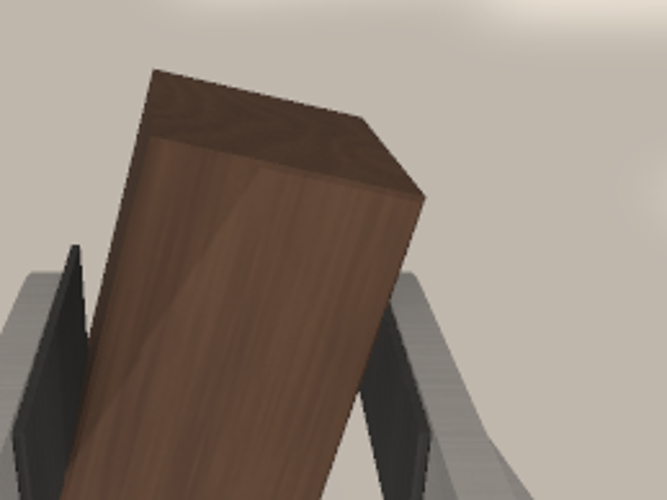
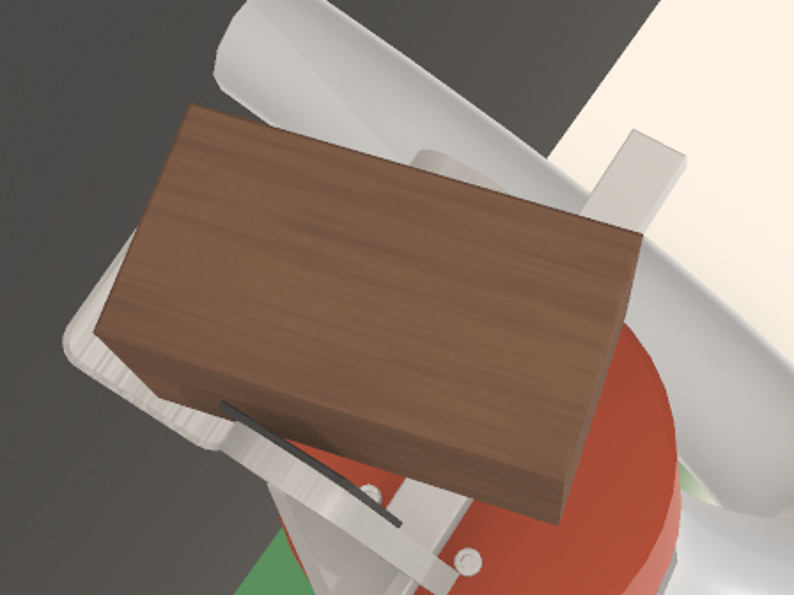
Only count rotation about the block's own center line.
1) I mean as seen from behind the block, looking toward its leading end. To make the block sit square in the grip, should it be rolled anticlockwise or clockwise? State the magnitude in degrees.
15 degrees anticlockwise
